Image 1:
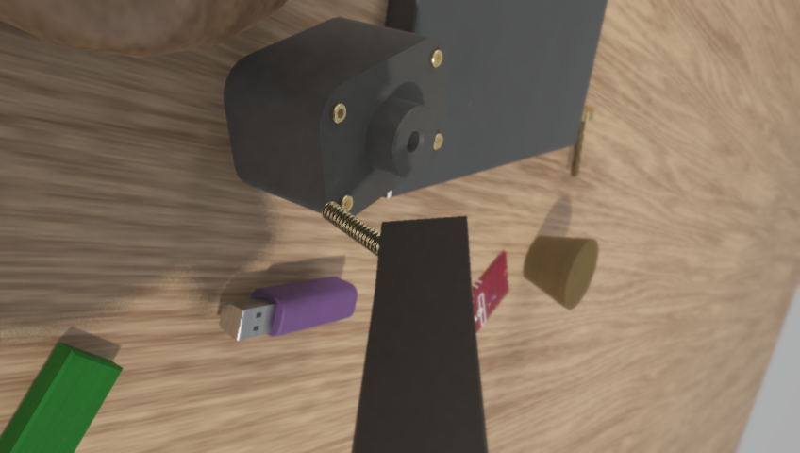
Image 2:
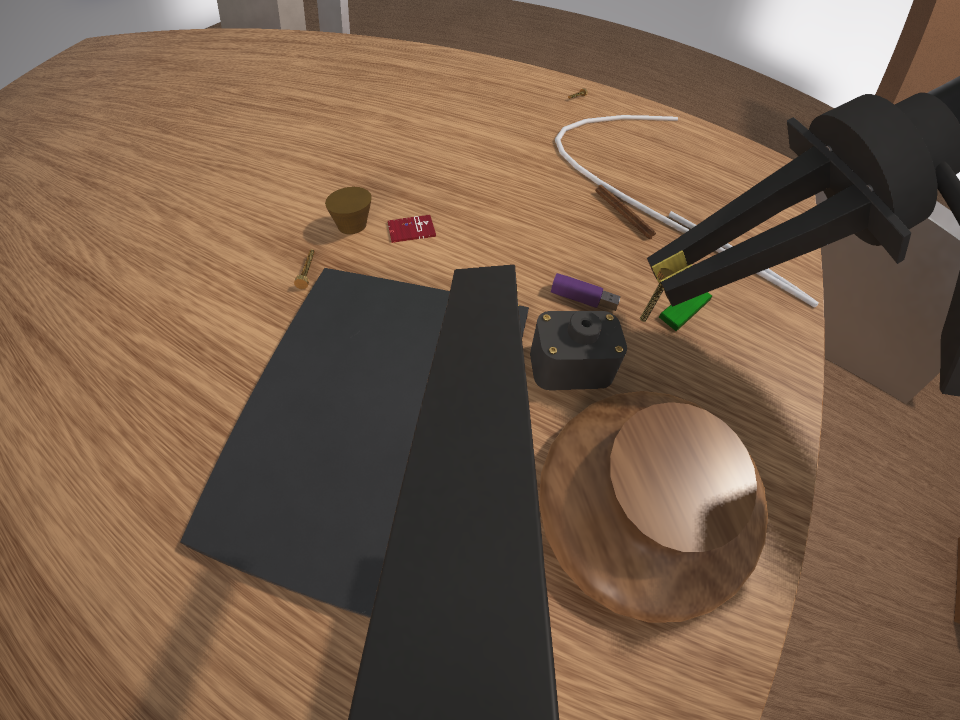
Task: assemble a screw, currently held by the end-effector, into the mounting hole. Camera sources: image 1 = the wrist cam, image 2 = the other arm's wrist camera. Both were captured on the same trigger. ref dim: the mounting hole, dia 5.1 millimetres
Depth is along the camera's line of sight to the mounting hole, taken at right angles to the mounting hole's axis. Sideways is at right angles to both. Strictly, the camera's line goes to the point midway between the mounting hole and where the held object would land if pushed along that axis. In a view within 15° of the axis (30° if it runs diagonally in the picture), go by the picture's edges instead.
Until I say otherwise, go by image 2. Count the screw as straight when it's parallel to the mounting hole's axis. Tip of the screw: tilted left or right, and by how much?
Left by 5°
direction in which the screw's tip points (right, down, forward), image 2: [-0.21, 0.67, 0.71]
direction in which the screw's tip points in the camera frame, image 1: [-0.69, -0.46, 0.56]
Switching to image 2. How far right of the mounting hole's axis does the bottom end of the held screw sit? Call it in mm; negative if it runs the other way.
27.2
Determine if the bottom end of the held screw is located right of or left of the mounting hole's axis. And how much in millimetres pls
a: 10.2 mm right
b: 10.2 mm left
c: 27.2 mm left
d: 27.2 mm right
d
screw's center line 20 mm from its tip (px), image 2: (658, 291)
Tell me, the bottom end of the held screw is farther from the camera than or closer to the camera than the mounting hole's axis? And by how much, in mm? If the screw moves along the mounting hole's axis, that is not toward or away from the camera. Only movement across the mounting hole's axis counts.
16.3 mm farther
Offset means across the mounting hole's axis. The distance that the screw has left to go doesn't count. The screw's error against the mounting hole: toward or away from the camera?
Away
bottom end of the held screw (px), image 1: (328, 209)
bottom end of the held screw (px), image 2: (642, 319)
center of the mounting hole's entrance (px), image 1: (415, 142)
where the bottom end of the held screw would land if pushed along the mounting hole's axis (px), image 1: (322, 207)
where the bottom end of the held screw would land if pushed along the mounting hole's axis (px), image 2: (641, 321)
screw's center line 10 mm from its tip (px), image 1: (361, 233)
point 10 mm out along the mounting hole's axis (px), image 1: (452, 154)
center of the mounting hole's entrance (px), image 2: (586, 322)
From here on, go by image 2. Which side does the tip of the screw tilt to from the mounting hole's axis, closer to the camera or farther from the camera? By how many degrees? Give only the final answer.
10 deg closer
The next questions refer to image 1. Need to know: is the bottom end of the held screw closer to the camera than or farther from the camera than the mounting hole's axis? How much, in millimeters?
25.2 mm closer
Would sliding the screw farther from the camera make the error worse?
No
